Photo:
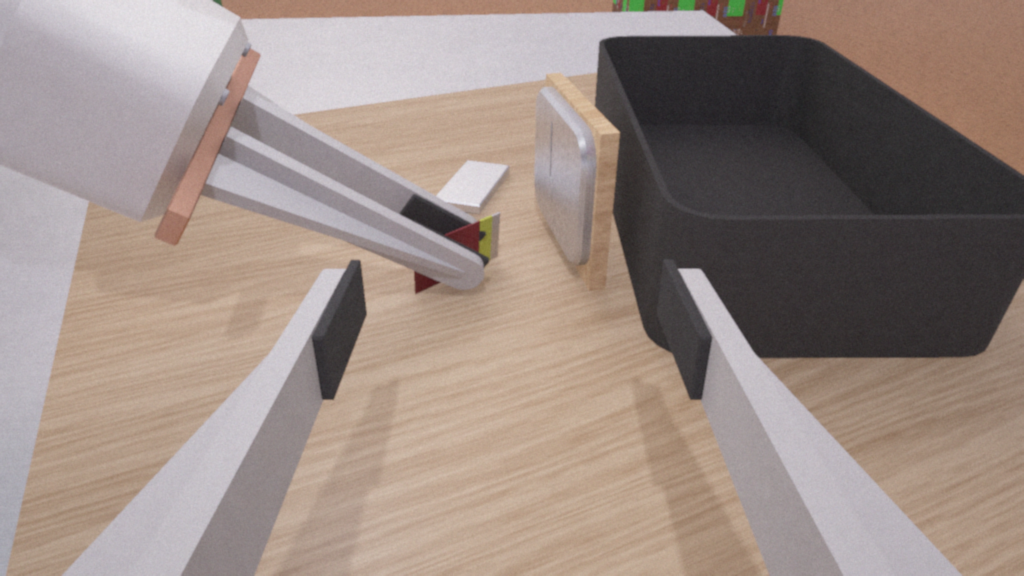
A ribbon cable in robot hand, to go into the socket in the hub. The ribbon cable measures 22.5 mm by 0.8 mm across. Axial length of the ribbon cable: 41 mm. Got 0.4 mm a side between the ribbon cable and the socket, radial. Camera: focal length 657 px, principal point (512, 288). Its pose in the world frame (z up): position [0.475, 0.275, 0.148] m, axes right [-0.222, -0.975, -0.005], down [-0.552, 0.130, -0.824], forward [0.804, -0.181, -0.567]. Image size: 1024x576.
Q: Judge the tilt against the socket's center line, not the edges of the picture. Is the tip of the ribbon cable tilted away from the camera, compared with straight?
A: Yes
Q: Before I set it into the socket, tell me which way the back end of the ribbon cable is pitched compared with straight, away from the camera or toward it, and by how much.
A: Toward the camera by 24°
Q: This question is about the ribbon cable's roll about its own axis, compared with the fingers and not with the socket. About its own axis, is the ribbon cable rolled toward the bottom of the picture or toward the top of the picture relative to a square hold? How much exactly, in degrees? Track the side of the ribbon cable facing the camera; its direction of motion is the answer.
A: up, 1 degree
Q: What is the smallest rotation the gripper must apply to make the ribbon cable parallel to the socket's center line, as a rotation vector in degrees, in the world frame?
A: [1, 0, -27]
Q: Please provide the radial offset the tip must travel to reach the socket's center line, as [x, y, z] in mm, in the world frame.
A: [11.7, 0.0, 29.5]
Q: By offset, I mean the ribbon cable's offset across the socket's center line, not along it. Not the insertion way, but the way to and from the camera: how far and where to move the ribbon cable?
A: 3.0 mm closer to the camera
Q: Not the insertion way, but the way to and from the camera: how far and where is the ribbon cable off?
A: 3.0 mm too far from the camera
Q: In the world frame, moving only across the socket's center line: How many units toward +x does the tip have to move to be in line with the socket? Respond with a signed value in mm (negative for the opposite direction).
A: 11.7
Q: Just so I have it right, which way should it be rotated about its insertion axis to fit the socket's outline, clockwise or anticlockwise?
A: Anticlockwise
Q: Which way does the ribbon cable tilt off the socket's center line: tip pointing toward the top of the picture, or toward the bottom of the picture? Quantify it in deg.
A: up, 13 degrees
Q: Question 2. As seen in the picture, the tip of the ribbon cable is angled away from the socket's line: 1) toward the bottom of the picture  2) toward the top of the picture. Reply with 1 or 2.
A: 2
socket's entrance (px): (551, 150)
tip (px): (498, 234)
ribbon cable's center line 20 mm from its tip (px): (459, 252)
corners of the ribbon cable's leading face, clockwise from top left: (499, 212), (500, 213), (497, 256), (496, 255)
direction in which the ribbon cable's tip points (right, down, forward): [0.77, -0.39, 0.51]
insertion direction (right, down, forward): [0.97, -0.13, 0.18]
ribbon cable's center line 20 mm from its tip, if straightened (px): (450, 240)
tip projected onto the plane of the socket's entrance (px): (556, 228)
